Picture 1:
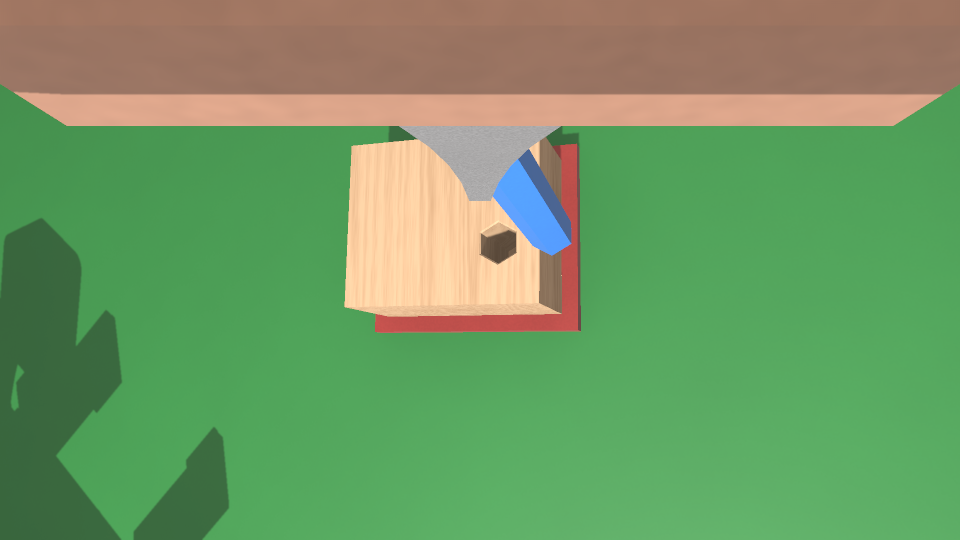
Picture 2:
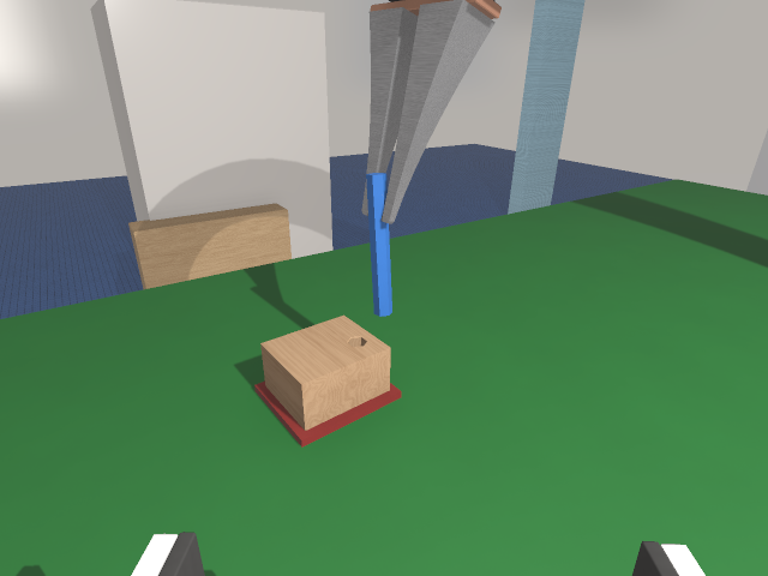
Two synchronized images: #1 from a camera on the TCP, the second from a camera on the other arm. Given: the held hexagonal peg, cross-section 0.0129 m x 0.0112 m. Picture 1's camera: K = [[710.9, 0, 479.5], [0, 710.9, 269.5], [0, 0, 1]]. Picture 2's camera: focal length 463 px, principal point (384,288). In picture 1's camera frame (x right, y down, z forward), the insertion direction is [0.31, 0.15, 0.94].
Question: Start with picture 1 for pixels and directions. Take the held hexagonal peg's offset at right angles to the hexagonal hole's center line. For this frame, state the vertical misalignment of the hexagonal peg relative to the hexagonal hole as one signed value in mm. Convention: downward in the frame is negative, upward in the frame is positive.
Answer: -2 mm
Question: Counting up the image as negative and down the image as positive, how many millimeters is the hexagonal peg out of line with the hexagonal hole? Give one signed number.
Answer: +2 mm
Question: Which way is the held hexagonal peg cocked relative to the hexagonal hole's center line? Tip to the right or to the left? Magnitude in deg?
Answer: 0°
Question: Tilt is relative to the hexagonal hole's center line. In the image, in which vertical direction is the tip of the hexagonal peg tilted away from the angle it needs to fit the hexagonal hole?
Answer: Down
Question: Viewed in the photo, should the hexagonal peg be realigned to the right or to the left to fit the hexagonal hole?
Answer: Left
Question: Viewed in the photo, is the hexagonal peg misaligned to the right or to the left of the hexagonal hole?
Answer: Right
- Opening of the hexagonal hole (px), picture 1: (498,242)
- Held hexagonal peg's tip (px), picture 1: (551,234)
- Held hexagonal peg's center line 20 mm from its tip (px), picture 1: (536,211)
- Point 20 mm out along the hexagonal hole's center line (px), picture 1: (478,229)
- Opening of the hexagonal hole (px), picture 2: (357,341)
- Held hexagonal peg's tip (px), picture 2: (383,312)
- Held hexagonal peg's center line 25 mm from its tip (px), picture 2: (381,278)
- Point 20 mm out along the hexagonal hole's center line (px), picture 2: (357,315)
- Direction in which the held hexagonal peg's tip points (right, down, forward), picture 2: [0.05, 0.94, 0.35]
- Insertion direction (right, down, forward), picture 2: [-0.01, 0.91, 0.42]
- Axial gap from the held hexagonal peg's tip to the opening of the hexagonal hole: 16 mm
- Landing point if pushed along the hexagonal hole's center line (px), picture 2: (383,333)
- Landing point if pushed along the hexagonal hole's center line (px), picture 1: (563,244)
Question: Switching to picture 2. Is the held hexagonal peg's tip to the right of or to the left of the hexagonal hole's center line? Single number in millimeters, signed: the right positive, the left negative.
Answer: 18
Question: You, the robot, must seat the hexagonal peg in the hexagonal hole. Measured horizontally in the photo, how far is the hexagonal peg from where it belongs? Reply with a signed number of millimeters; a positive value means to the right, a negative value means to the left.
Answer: +18 mm
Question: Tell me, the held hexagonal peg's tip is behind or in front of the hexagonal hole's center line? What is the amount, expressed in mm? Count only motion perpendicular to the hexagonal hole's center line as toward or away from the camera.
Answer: 11 mm behind
